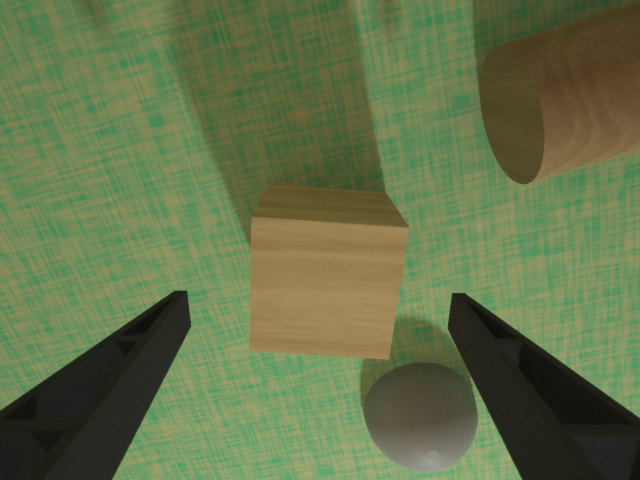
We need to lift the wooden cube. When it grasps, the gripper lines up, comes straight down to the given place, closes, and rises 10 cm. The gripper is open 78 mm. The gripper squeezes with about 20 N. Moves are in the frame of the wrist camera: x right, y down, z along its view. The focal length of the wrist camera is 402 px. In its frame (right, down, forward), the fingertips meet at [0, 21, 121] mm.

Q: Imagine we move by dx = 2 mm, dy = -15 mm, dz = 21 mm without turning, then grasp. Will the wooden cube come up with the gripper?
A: Yes
